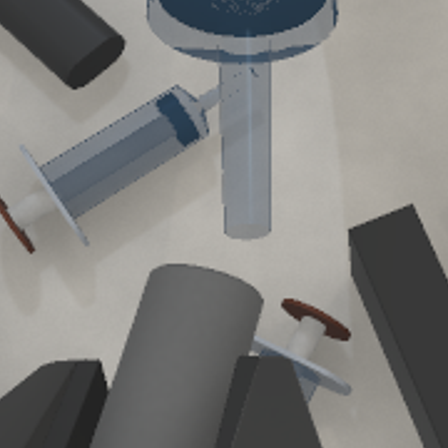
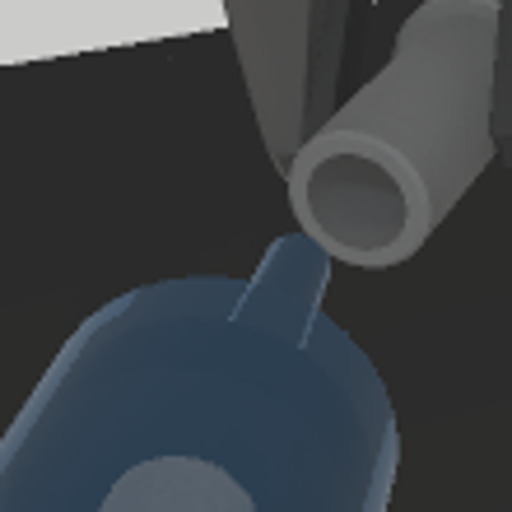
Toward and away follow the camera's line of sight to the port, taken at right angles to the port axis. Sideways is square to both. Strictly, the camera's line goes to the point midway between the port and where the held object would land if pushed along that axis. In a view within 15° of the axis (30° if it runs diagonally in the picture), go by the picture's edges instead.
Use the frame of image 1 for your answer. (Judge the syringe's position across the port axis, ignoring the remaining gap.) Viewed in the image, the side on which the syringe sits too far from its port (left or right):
Right
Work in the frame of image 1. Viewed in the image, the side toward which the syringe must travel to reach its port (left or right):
Left
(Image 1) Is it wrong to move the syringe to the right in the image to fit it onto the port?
Yes
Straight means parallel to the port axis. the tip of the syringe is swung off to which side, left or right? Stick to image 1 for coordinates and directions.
right
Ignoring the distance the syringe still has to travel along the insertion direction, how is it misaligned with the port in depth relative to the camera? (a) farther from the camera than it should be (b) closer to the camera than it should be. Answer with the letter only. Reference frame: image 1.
a
